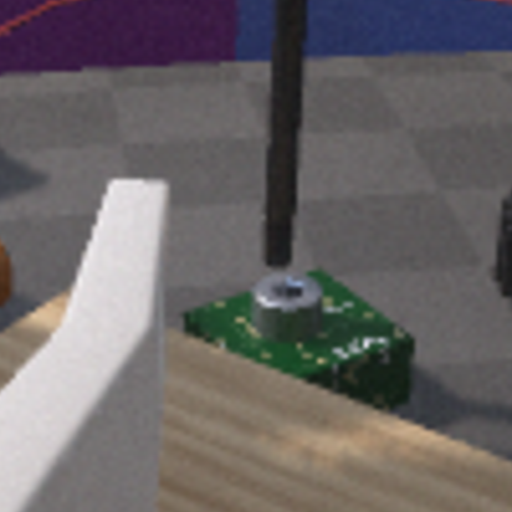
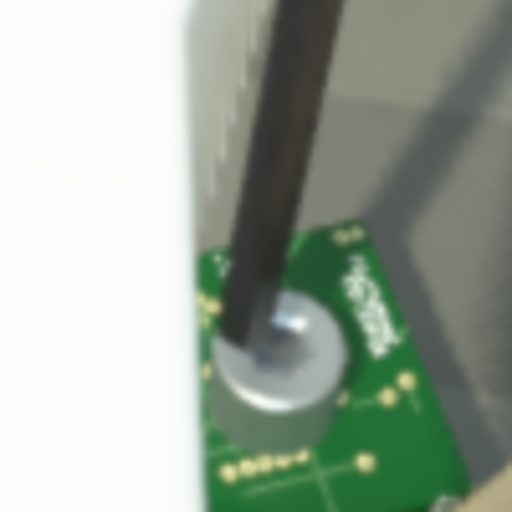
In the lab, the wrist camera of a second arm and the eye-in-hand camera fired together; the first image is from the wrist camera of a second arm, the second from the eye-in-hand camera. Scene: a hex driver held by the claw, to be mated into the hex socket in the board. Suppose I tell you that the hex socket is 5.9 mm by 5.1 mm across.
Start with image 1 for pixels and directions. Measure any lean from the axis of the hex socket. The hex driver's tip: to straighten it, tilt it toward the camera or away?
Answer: Toward, by 2°.
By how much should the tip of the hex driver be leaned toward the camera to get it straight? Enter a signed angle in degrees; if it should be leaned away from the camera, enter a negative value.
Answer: 2°
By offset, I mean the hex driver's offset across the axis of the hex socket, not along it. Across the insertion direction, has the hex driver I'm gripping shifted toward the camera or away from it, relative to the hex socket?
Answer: It has shifted away from the camera.
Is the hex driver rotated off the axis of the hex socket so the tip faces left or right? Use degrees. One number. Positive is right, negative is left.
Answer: -2
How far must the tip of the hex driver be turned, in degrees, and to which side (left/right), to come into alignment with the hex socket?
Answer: 2 degrees, right
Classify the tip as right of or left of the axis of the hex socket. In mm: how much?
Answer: 2.1 mm left
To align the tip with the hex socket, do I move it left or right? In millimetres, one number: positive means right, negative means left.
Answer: 2.1
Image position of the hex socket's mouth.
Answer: (288, 289)
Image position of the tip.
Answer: (277, 262)
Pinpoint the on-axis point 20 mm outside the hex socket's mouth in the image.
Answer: (290, 189)
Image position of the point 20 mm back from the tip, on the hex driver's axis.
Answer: (282, 164)
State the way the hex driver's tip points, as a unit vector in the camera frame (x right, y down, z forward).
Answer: [-0.07, 0.84, 0.55]
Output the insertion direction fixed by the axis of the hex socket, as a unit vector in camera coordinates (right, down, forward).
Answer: [-0.04, 0.86, 0.51]
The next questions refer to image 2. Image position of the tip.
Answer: (243, 328)
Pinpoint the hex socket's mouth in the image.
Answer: (279, 345)
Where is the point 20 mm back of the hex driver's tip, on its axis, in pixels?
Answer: (274, 178)
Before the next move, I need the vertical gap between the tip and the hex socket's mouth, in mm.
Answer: 3.5
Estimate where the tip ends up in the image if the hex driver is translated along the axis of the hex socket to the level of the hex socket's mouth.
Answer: (239, 353)
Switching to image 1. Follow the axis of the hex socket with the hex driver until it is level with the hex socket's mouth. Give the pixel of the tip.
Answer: (277, 279)
